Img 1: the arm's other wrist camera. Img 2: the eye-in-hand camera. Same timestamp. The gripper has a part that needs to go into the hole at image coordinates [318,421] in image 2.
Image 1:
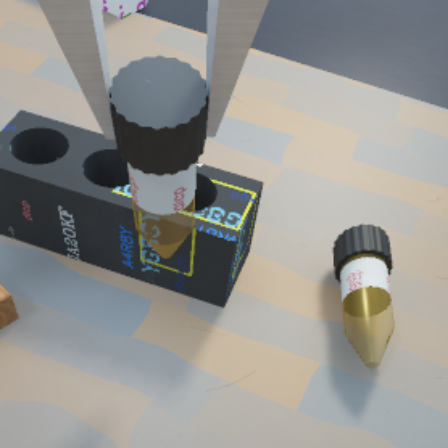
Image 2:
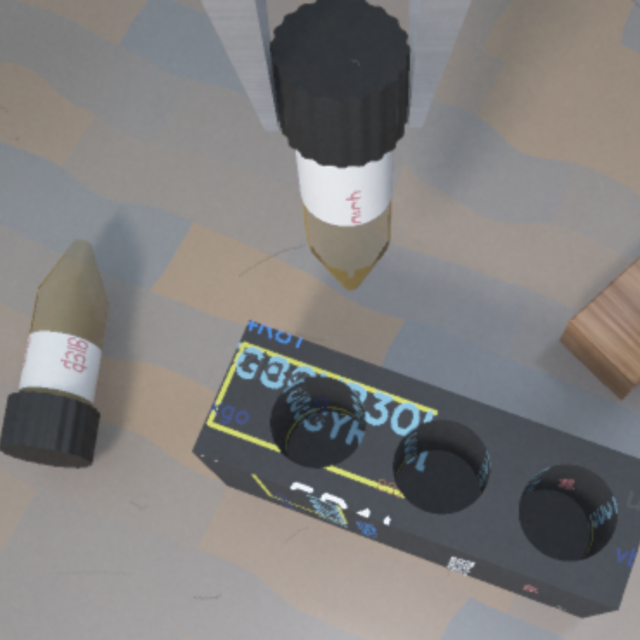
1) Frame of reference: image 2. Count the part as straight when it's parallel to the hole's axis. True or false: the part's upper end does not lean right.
false

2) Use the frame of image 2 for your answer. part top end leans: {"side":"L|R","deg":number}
{"side":"R","deg":4}

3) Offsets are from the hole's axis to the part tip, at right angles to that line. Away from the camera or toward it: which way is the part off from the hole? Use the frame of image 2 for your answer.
away

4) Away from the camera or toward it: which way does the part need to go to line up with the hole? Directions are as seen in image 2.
toward

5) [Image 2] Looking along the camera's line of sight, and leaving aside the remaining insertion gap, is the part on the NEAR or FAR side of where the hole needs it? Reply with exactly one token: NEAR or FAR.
FAR

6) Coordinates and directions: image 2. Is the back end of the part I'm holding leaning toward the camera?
No.

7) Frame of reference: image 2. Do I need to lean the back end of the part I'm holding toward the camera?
Yes.

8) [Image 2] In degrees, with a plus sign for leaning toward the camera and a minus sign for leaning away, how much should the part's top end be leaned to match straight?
+9°

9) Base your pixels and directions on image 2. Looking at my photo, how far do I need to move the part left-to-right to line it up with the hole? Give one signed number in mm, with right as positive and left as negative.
-13.1 mm

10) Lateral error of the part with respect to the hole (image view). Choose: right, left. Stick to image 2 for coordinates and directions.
Right

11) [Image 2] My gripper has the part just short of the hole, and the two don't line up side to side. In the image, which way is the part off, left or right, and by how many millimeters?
Right, 13.1 mm
